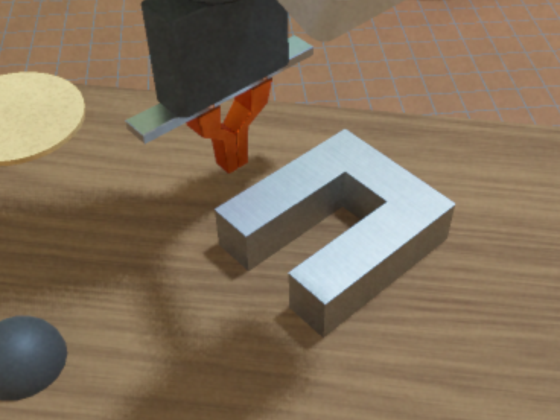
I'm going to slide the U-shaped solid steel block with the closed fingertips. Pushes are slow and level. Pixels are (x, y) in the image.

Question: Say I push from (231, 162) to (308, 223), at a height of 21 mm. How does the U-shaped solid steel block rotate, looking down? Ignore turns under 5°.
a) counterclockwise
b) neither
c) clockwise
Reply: a

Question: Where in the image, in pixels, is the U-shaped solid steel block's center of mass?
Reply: (341, 220)
